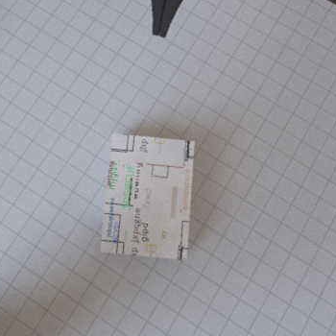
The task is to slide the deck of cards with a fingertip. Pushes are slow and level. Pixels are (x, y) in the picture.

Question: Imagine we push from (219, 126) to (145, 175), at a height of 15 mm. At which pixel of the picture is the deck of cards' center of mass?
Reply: (147, 195)

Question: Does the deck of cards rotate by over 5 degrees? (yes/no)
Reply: yes
